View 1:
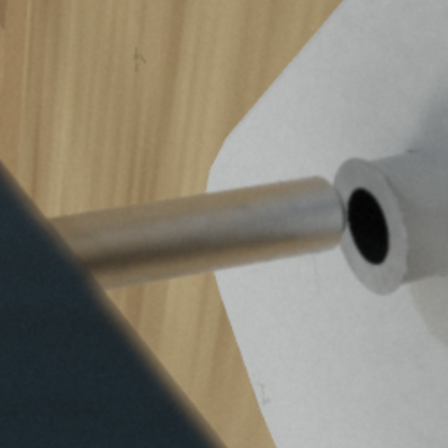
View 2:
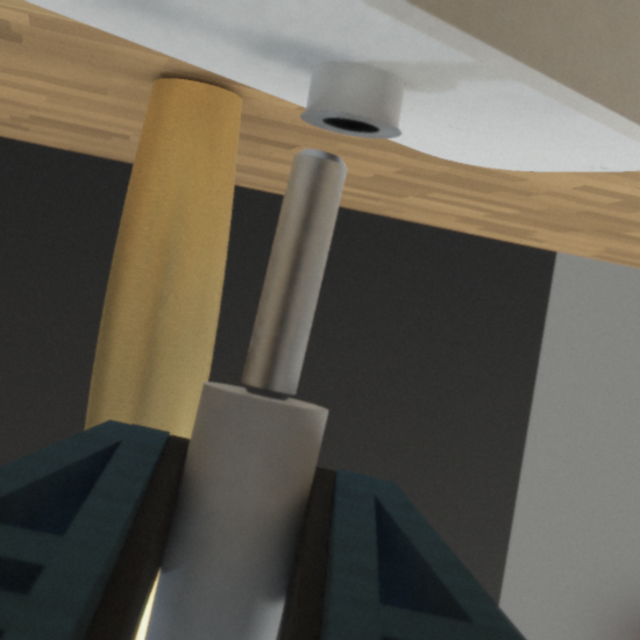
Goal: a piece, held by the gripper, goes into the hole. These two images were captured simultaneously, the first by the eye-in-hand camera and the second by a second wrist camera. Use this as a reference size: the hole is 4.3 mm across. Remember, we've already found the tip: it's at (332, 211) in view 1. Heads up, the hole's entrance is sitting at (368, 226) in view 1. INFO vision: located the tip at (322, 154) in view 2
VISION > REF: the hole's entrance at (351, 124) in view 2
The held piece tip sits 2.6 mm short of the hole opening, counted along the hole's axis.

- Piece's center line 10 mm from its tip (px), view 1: (160, 240)
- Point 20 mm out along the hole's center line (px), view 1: (20, 307)
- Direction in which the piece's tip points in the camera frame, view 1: [0.93, -0.11, 0.35]
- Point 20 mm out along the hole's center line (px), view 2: (306, 394)
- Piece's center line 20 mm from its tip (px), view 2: (260, 423)
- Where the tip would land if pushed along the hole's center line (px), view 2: (328, 119)
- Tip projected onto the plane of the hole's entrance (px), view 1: (374, 201)
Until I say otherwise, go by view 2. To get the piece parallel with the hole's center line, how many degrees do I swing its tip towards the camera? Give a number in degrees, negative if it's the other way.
0.3
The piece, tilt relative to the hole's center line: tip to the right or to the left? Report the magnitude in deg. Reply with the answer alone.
3.6° right
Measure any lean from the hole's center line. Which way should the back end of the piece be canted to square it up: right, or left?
It should be canted right.
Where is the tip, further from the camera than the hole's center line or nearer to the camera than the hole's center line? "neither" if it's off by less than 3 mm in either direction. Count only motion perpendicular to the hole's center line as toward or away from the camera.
neither
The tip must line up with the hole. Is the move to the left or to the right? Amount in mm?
1.7 mm right
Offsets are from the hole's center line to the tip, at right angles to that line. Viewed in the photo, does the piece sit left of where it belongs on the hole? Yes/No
Yes
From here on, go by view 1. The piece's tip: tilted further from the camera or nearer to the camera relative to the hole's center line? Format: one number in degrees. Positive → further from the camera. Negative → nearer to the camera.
2.2
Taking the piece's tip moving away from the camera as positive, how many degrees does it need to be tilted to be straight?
-2.2°
